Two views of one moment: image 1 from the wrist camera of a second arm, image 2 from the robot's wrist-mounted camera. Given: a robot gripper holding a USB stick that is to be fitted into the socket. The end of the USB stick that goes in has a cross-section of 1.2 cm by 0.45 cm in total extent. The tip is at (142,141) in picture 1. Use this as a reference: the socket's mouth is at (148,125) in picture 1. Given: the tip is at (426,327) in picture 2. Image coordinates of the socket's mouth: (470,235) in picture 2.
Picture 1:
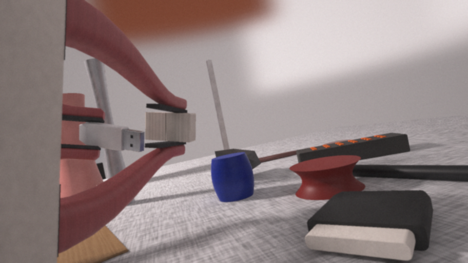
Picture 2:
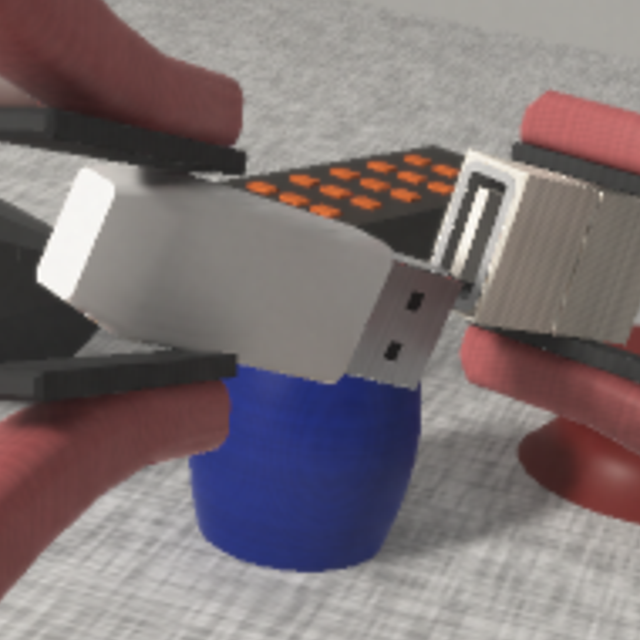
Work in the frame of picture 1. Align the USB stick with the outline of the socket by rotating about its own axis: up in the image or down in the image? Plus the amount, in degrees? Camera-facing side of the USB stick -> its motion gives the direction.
up, 3°
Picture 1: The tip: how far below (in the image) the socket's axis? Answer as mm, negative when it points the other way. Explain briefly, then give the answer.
Tip at (142,141), socket at (148,125)
Gap along the axis ≈ 3.6 mm
Pushed straight in, it lands at (147,142)
Its miss has a component of 16.7 px down in the image
Scale that way ≈ 1.7 px/mm
Offset = 16.7 / 1.7 = 9.8 mm
Answer: 9.8
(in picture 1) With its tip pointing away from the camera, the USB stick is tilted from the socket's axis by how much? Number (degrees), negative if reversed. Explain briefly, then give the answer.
Tip at (142,141)
30 mm back along its center line: (101,135)
If it were straight, that would be at (99,139)
The difference has a component of 1.4 px farther from the camera
At about 1.15 px/mm, that's 1.4 / 1.15 = 1.2 mm
Its back end leans asin(1.2 / 30) = 2° that way, so its tip points closer to the camera
Answer: -2
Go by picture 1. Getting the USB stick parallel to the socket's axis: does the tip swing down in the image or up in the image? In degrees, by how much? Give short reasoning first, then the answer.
Tip at (142,141)
30 mm back along its center line: (101,135)
If it were straight, that would be at (99,139)
The difference has a component of 4.0 px up in the image
At about 1.62 px/mm, that's 4.0 / 1.62 = 2.5 mm
Its back end leans asin(2.5 / 30) = 5° that way, so its tip points down in the image
Answer: up, 5°
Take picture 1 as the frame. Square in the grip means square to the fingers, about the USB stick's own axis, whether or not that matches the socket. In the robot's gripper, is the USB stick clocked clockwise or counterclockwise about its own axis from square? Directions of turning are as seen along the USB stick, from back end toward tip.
clockwise
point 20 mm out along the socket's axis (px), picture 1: (119,124)
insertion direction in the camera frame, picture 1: [0.97, 0.05, -0.25]
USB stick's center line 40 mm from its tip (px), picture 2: (118,244)
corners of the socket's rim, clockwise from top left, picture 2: (472,169), (508,184), (468,302), (432,285)
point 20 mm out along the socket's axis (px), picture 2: (337,209)
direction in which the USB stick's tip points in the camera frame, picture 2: [0.58, 0.18, 0.79]
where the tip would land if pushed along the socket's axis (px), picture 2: (449,330)
